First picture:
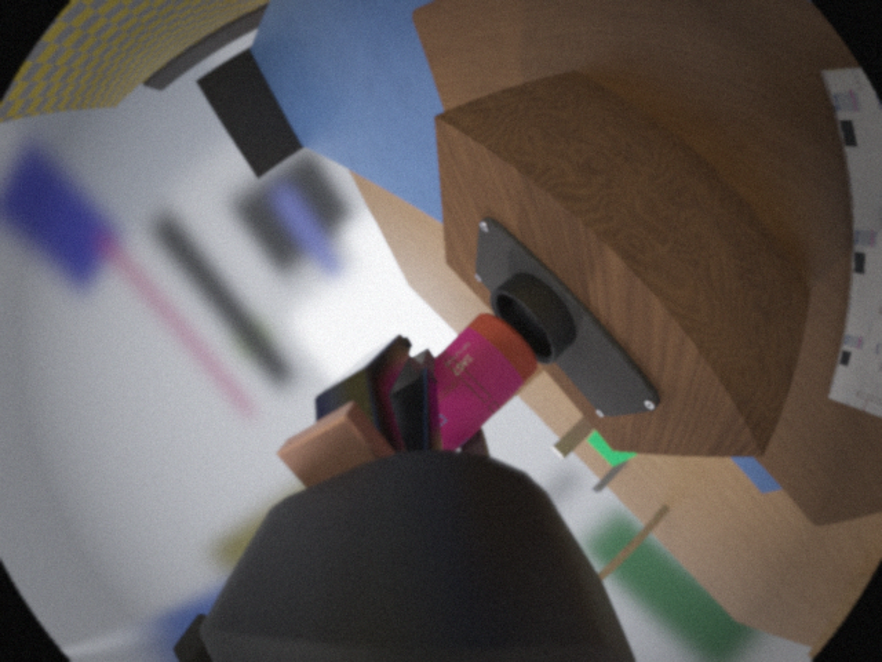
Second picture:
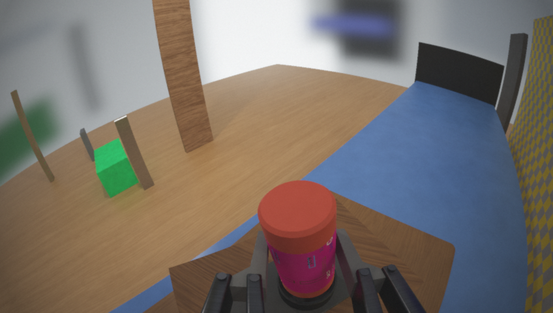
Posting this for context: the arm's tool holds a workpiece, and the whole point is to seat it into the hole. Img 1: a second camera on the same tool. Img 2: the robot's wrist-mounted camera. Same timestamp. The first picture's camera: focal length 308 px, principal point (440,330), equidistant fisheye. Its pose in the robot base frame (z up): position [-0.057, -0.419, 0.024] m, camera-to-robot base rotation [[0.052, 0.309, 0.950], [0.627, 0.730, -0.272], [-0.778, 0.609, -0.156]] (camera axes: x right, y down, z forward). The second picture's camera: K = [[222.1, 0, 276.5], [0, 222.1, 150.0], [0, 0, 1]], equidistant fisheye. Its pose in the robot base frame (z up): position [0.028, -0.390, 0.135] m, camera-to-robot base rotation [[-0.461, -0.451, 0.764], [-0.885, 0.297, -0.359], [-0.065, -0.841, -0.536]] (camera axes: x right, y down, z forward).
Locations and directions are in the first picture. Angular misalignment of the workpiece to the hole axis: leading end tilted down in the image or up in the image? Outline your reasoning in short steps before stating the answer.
Leading end at (510,339)
30 mm back along its center line: (467,383)
If it were straight, that would be at (463,378)
The difference has a component of 5.6 px down in the image
At about 2.1 px/mm, that's 5.6 / 2.1 = 2.7 mm
Its back end leans asin(2.7 / 30) = 5° that way, so its leading end points up in the image
Answer: Up
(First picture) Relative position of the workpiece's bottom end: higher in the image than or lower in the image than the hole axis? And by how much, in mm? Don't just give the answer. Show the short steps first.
Leading end at (510,339), hole at (520,329)
Gap along the axis ≈ 8.2 mm
Pushed straight in, it lands at (522,329)
Its miss has a component of 1.5 px down in the image
Scale that way ≈ 1.99 px/mm
Offset = 1.5 / 1.99 = 0.8 mm
Answer: Lower, 0.8 mm
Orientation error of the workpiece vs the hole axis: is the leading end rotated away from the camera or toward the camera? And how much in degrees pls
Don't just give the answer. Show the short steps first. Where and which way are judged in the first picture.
If it were straight, the workpiece would be seen about 72° from end-on
It's seen about 76° from end-on
Its back end leans 76 - 72 = 4° away from the camera, so its leading end points toward the camera
Answer: Toward, 4°
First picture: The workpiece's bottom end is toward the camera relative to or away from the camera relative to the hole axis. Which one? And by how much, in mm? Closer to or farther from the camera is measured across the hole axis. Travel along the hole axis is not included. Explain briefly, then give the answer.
The first picture: leading end at (510,339), hole at (520,329)
The second picture: leading end at (307,275), hole at (307,277)
Let g be the gap along the axis, d the offset away from the first picture's camera, and s the offset downward in the first picture
s ≈ 0.8 mm
In the first picture it looks 7.1 mm out along the axis: 0.94 g + 0.35 d = 7.1
In the second picture it looks 1.7 mm out along the axis: 0.42 g + 0.78 d - 0.46 s = 1.7
Solving: g = 8.2 mm, d = -1.8 mm
Answer: Toward, 1.8 mm
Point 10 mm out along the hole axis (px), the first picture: (506,341)
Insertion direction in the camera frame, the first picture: [0.78, -0.61, 0.16]
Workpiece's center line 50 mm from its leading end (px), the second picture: (301,238)
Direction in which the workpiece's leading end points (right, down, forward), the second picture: [0.17, 0.85, 0.50]
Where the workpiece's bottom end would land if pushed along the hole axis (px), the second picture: (307,279)
